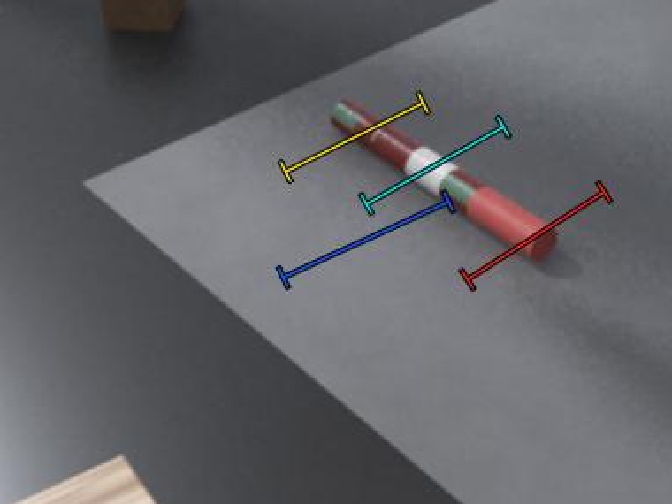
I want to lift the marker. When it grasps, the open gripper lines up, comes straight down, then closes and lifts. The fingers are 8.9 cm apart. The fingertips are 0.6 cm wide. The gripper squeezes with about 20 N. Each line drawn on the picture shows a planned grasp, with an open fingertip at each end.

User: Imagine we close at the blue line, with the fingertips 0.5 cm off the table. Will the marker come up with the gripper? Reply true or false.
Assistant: false
